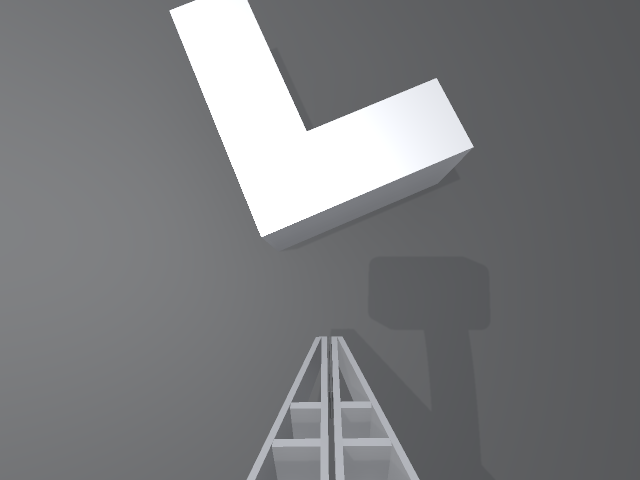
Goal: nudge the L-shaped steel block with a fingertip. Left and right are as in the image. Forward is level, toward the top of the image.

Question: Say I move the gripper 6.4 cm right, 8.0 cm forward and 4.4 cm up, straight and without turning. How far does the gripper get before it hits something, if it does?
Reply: All the way
